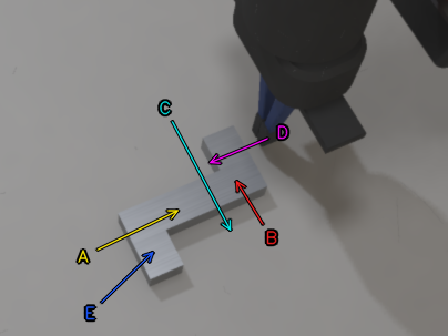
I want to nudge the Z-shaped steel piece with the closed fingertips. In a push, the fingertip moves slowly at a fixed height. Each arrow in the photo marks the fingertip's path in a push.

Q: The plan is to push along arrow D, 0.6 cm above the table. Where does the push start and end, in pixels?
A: From [267, 138] to [210, 162]

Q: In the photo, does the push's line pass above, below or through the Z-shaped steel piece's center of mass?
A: Above it

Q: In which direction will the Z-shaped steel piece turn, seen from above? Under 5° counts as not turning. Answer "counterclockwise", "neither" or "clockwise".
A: counterclockwise
